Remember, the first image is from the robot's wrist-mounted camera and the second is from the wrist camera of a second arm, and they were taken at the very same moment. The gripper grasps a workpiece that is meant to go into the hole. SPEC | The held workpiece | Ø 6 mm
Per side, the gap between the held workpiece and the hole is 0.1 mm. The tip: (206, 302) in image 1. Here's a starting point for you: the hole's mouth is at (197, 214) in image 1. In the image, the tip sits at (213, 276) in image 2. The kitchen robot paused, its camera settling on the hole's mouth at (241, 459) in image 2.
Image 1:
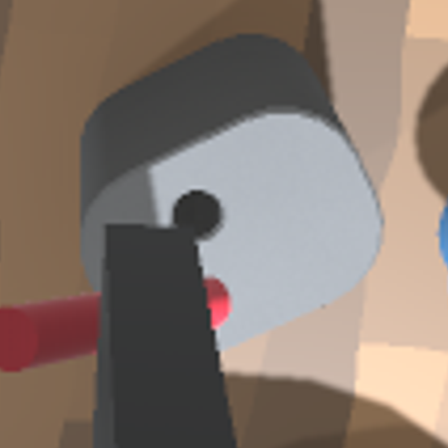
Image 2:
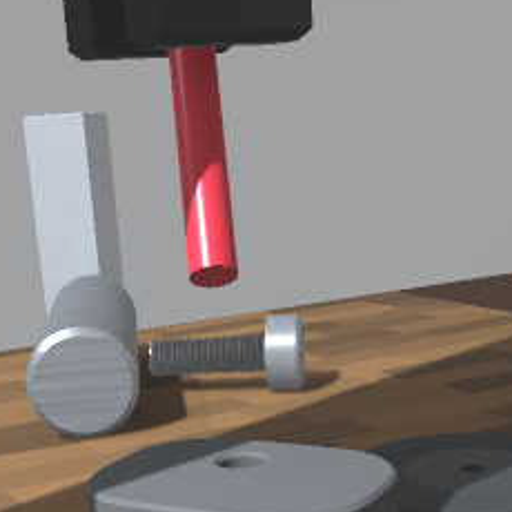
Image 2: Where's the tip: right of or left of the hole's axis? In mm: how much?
2.0 mm left
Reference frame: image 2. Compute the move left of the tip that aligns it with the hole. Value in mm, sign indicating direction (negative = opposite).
-2.0
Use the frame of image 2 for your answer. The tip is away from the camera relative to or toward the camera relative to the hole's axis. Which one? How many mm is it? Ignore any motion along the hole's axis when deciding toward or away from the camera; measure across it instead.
0.6 mm toward
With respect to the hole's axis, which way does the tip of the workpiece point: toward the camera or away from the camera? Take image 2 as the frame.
toward
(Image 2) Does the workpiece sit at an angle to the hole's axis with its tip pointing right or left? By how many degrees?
2° right
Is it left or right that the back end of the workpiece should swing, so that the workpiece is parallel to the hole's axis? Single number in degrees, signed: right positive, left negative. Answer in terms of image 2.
2
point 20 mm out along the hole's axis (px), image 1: (209, 274)
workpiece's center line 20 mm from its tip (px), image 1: (126, 317)
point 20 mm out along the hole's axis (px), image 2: (231, 303)
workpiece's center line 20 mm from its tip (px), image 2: (199, 129)
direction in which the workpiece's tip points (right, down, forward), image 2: [0.09, 0.97, -0.22]
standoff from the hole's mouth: 23.5 mm
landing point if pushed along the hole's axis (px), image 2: (226, 462)
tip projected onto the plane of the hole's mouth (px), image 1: (192, 230)
